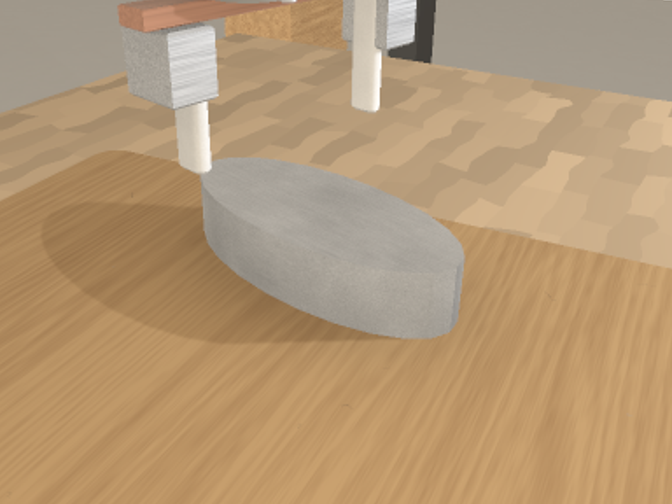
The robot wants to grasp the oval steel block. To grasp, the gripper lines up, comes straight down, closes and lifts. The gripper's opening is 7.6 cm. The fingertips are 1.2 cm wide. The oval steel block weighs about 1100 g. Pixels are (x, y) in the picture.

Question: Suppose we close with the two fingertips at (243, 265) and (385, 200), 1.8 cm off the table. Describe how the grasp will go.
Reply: It's held firmly, and lifts cleanly.
